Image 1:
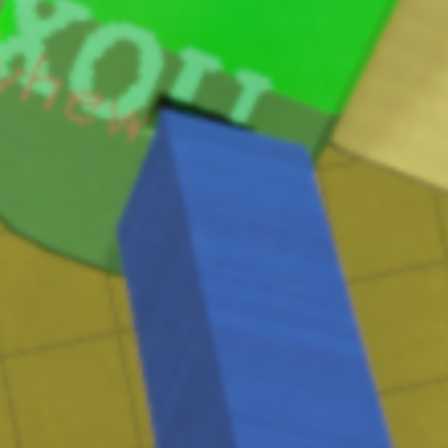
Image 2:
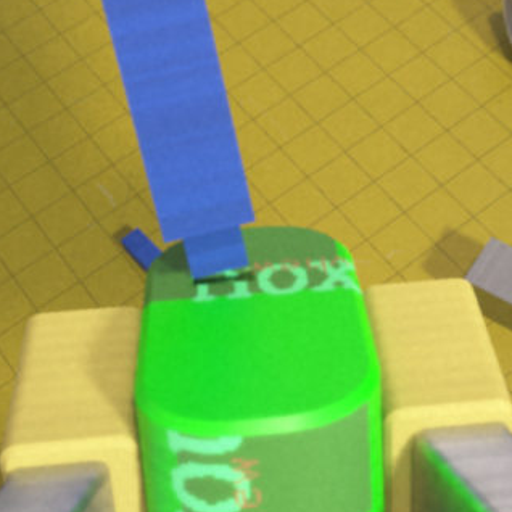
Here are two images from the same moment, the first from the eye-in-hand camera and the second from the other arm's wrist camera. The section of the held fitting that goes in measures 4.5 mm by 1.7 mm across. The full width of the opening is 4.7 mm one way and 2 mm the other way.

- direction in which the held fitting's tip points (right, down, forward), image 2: [0.18, 0.92, 0.34]
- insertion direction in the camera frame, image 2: [0.03, 0.94, 0.34]
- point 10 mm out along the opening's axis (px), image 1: (195, 228)
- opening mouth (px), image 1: (197, 129)
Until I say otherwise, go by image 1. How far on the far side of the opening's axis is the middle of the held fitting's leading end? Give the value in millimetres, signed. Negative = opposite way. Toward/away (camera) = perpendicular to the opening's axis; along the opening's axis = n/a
0.0
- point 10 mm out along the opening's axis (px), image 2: (212, 159)
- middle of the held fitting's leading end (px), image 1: (199, 137)
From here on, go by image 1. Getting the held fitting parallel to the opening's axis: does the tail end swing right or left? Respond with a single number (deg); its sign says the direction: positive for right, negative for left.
-7
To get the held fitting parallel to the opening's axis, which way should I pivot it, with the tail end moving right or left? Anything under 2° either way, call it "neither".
left
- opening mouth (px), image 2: (222, 276)
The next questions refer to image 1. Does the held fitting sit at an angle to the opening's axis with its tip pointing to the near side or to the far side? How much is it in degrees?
4° to the near side
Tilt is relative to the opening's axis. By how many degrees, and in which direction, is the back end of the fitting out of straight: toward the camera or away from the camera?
4°, away from the camera
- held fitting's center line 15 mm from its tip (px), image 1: (239, 311)
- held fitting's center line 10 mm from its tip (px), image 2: (192, 151)
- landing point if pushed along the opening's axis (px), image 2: (221, 276)
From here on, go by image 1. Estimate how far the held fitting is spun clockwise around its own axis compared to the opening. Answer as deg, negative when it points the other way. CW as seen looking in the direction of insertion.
-4
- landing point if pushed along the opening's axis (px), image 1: (199, 130)
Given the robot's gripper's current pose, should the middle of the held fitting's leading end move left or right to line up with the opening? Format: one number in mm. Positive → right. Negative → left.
-0.1
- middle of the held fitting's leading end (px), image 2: (220, 267)
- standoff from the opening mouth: 0.8 mm
